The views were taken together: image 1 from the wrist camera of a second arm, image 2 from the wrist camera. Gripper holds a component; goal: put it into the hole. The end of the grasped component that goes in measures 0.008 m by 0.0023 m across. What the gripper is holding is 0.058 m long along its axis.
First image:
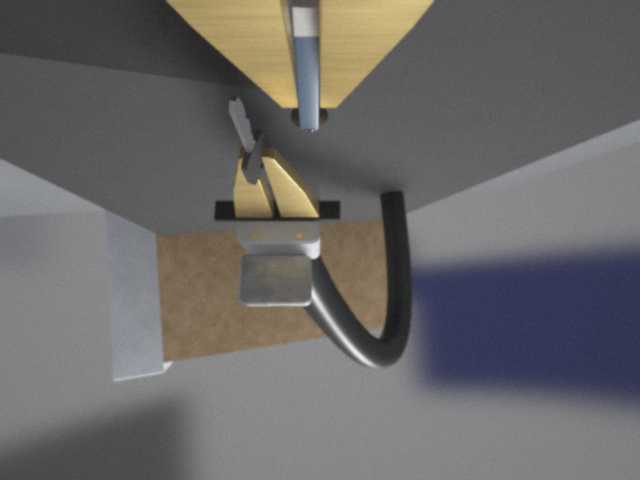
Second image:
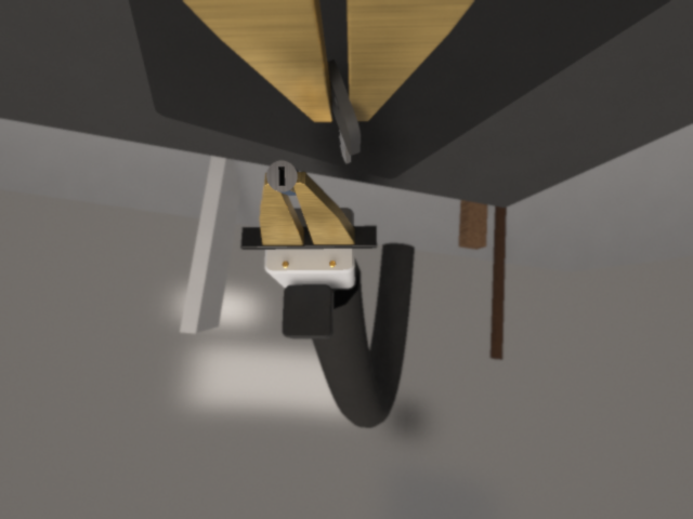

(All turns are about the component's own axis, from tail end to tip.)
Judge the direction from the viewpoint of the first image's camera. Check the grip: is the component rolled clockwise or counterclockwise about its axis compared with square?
Clockwise
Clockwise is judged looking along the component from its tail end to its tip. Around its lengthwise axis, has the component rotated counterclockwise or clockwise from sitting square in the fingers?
Counterclockwise
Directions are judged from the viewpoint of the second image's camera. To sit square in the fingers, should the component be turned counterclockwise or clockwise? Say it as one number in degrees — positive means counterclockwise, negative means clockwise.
-20
